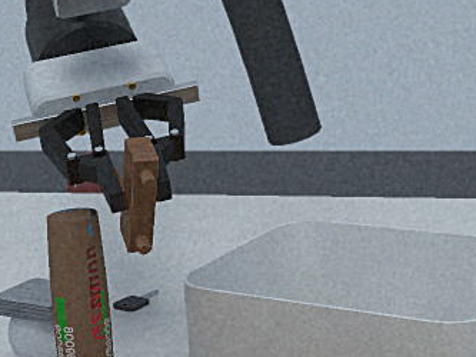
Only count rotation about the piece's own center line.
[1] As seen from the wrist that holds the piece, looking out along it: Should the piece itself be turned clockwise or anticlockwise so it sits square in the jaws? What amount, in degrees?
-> Clockwise, 10°

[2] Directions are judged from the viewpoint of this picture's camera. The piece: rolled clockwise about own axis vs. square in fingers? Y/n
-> Yes

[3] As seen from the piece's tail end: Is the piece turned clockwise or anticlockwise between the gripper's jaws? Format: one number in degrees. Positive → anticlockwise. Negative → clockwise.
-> +10

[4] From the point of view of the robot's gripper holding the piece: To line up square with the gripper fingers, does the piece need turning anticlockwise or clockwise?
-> Clockwise
